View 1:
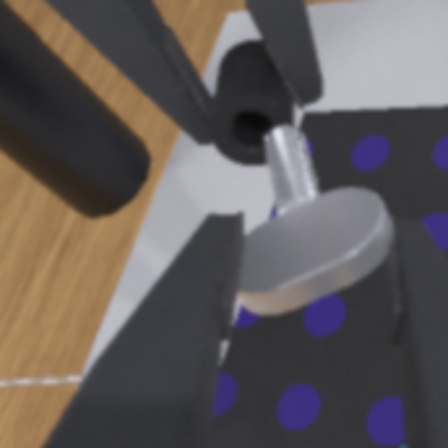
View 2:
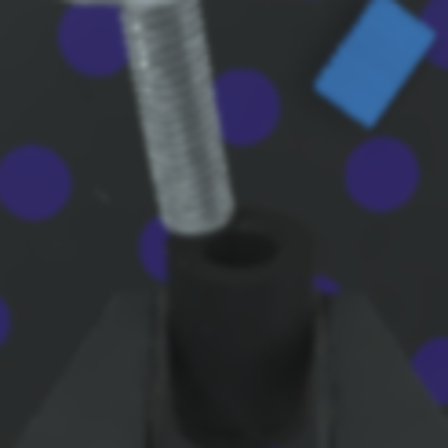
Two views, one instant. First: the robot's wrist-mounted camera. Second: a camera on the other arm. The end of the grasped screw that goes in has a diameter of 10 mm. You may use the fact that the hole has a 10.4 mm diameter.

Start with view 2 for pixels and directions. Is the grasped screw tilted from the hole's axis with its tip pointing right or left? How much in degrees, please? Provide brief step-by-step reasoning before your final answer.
Tip at [197, 216]
30 mm back along its center line: [159, 8]
If it were straight, that would be at [193, 4]
The difference has a component of 33.5 px left
At about 8.01 px/mm, that's 33.5 / 8.01 = 4.2 mm
Its back end leans asin(4.2 / 30) = 8° that way, so its tip points right
So: right, 8 degrees

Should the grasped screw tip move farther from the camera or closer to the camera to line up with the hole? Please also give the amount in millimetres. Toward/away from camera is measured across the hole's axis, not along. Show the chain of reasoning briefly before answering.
View 2: tip at [197, 216], hole at [240, 243]
View 1: tip at [285, 143], hole at [251, 131]
Let g be the gap along the axis, d the offset away from view 2's camera, and s the offset to the right in view 2
s ≈ -5.8 mm
In view 2 it looks 3.7 mm out along the axis: 0.86 g + 0.51 d + 0.01 s = 3.7
In view 1 it looks 8.1 mm across the axis (right is positive): 0.53 d - 0.85 s = 8.1
Solving: g = 0.8 mm, d = 6.0 mm
So: closer, 6.0 mm
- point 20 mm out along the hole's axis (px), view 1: [248, 179]
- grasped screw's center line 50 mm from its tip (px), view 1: [312, 266]
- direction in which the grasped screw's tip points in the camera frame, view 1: [-0.12, -0.54, 0.83]
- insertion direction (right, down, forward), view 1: [0.00, -0.61, 0.79]
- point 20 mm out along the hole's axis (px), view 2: [240, 105]
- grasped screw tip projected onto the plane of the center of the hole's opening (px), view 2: [198, 221]
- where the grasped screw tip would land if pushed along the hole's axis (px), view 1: [285, 141]

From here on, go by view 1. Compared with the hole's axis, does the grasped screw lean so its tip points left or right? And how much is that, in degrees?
left, 7 degrees

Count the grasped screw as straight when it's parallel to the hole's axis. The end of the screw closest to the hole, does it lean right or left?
It leans left.

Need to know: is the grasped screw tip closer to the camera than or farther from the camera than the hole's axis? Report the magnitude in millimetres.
farther, 2.4 mm

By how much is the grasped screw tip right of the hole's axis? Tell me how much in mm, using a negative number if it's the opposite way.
8.0
